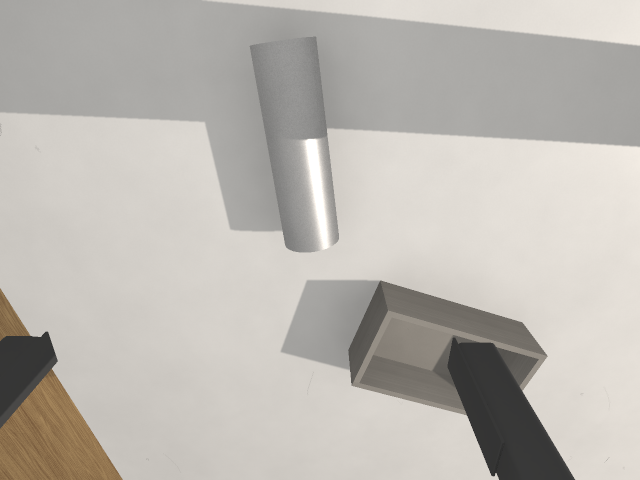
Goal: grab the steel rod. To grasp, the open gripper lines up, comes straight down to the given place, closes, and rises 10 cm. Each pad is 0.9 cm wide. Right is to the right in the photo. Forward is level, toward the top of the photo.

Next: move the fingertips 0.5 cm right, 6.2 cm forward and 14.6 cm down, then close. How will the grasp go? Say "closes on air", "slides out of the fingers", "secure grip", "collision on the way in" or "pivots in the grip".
pivots in the grip
